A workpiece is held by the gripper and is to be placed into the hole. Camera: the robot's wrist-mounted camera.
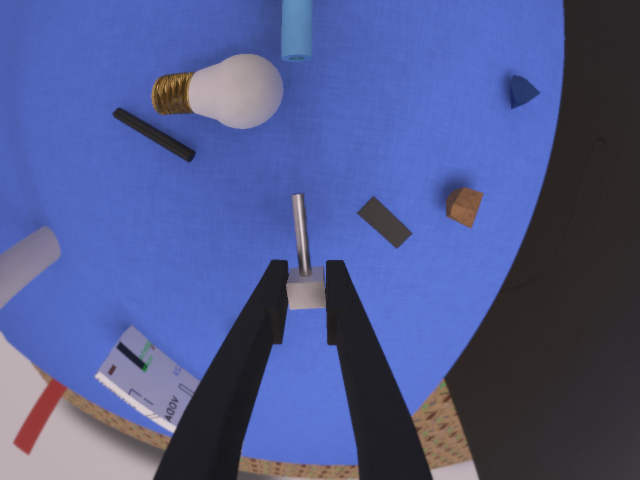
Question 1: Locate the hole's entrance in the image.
(296, 58)
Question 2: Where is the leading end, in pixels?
(297, 193)
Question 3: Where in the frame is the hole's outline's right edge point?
(304, 58)
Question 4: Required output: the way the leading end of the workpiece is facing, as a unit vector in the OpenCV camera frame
[-0.08, -0.94, -0.32]
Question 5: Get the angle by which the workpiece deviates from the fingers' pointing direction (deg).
83°
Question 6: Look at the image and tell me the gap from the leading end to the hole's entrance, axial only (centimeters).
6.22 cm
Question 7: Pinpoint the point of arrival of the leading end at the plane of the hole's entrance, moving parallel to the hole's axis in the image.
(295, 56)
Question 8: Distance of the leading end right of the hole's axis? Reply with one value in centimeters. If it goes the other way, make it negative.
-0.05
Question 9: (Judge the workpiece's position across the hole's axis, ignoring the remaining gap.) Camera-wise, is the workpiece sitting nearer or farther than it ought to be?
nearer
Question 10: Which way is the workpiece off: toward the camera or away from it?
Toward the camera, 3.7 mm.
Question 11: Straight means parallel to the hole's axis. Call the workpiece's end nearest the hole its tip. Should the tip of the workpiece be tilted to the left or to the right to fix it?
The tip should be tilted to the right.
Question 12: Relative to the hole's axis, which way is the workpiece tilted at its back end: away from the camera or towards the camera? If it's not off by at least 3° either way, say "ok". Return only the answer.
towards
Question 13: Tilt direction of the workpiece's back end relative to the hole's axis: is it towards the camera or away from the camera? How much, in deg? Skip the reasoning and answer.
towards, 7°
